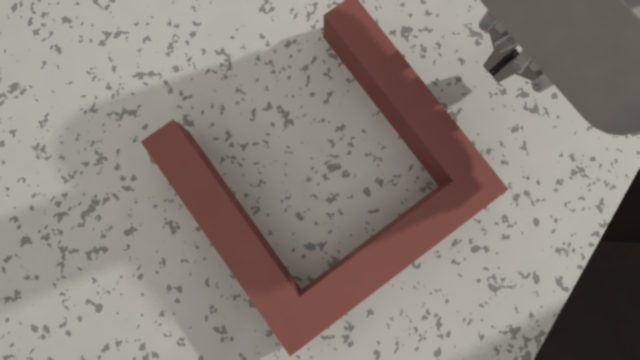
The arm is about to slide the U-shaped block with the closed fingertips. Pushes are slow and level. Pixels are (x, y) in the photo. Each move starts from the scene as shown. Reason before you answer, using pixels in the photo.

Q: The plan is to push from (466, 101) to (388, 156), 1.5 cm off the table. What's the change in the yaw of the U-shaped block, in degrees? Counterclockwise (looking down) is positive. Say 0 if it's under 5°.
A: Center of mass: (339, 191)
The line of the push goes through the center of mass.
That leaves almost no lever to turn it.
Answer: 0

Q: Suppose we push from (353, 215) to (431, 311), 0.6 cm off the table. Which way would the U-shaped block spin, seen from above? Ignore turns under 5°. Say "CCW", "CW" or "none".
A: Center of mass: (339, 191)
Looking along the push, its line passes 0.2 cm right of the center of mass.
That leaves almost no lever to turn it.
Answer: none

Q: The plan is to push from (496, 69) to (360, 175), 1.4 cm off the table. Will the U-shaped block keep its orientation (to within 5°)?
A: Center of mass: (339, 191)
The line of the push goes through the center of mass.
That leaves almost no lever to turn it.
Answer: Yes.
